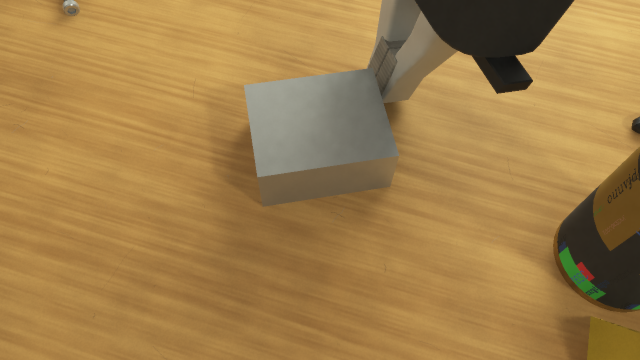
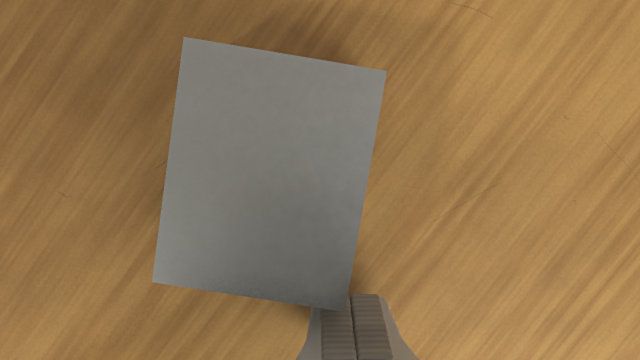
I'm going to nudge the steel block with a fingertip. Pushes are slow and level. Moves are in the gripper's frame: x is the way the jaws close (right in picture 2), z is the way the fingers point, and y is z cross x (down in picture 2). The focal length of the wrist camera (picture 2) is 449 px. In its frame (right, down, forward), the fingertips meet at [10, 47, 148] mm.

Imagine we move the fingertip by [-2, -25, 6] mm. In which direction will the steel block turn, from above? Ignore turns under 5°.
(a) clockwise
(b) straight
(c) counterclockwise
c
